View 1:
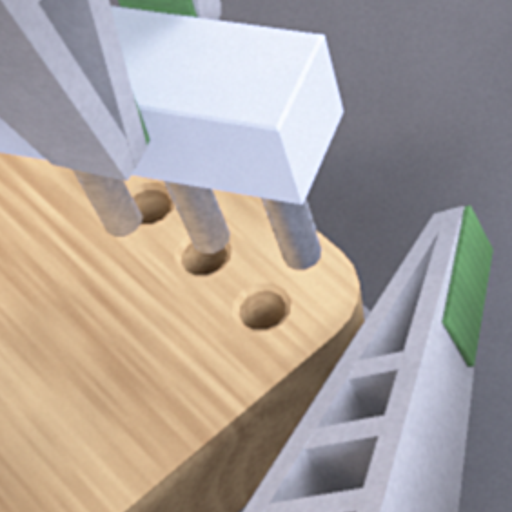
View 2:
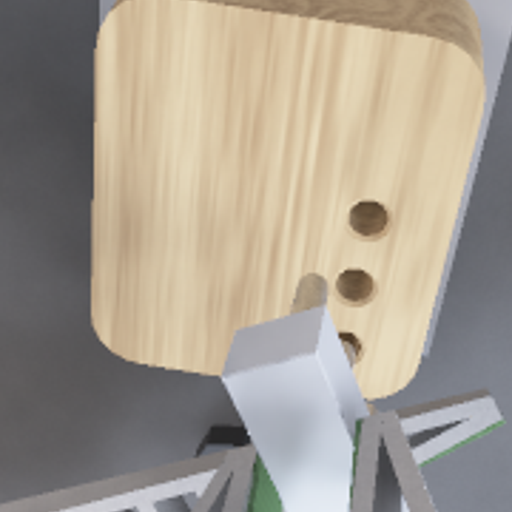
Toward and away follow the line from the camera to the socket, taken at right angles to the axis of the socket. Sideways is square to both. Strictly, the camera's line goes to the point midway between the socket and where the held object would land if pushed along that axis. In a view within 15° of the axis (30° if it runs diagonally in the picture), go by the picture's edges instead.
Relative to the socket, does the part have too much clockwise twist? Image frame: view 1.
No.

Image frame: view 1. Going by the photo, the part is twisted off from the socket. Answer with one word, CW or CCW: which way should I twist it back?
CW

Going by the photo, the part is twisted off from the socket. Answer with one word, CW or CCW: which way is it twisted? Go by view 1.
CCW

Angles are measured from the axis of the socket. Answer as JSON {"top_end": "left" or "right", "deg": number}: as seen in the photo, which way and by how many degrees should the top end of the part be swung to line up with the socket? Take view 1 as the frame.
{"top_end": "right", "deg": 3}

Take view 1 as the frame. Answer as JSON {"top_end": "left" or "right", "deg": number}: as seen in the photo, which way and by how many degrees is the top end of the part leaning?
{"top_end": "left", "deg": 3}

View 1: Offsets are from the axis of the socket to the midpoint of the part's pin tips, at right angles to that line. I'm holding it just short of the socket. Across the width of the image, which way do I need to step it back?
To the left.

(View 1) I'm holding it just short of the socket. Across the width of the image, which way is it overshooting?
To the right.

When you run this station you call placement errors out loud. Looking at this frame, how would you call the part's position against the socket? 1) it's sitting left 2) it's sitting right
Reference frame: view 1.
2

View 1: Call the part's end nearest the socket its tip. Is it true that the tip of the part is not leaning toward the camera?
No

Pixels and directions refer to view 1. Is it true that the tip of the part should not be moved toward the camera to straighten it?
Yes

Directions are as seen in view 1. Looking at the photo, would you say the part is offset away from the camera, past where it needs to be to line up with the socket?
No

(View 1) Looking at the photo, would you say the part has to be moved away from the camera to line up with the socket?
Yes
